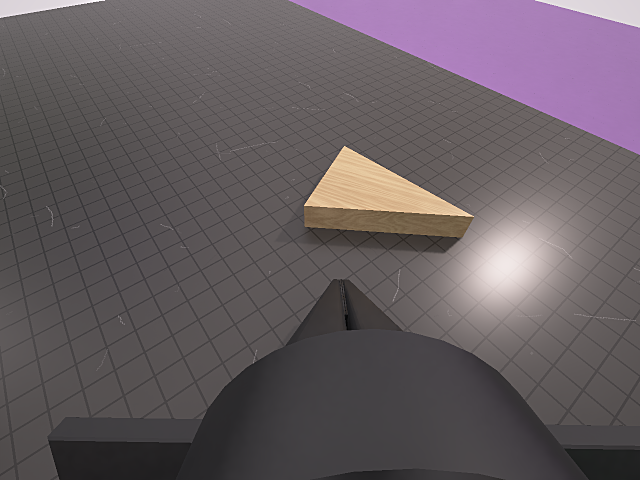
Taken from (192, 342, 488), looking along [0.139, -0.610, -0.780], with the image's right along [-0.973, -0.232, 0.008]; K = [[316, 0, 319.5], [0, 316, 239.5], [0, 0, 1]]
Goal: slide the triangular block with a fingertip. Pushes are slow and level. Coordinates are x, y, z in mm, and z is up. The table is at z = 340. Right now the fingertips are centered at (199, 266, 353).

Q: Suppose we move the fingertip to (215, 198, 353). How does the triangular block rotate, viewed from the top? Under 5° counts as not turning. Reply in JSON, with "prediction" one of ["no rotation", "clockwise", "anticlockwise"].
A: {"prediction": "clockwise"}

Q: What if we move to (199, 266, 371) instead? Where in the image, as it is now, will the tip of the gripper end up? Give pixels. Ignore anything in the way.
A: (342, 273)

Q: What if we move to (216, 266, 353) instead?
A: (306, 286)
